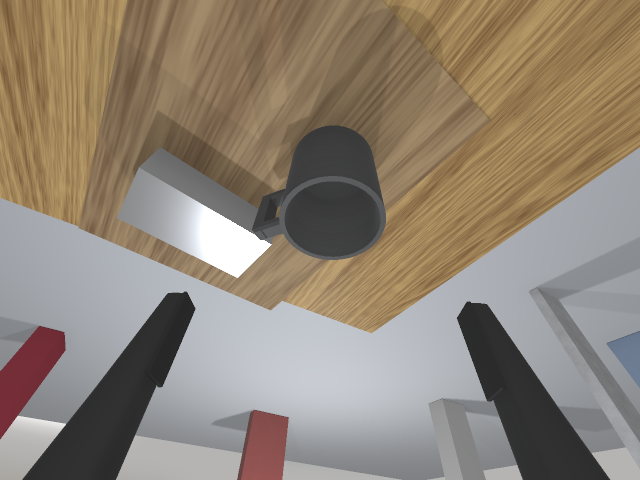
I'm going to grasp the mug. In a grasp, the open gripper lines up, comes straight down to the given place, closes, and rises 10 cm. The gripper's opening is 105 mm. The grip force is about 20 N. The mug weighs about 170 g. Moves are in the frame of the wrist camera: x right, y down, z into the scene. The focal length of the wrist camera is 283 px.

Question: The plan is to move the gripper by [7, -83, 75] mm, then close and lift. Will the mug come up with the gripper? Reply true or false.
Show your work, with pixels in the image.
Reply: Open fingertips: [253, 149] and [413, 153]
Their height above the table: 48 mm
Way in: clear.
The fingers overlap it by 31 mm from their tips.
They only catch its edge, so the first finger pushes it aside.
Answer: false
